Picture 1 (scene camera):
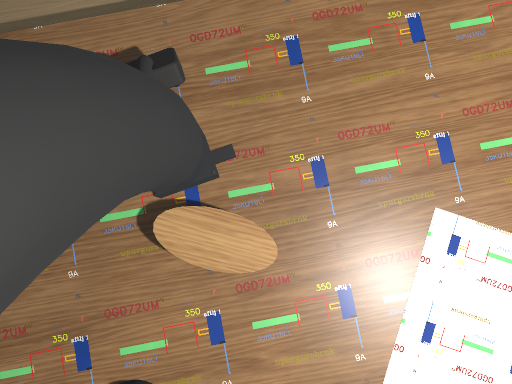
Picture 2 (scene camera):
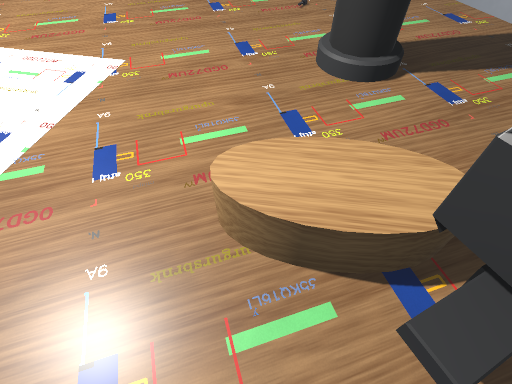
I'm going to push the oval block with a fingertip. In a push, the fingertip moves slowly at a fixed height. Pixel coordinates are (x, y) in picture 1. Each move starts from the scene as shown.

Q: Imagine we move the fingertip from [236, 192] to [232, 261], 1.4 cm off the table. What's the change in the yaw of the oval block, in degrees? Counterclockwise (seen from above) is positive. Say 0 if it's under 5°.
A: -43

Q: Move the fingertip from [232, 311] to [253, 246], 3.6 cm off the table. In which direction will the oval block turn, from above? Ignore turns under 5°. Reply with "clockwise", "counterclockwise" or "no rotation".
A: counterclockwise

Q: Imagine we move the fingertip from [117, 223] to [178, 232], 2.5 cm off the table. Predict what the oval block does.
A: It slides along with almost no turn.
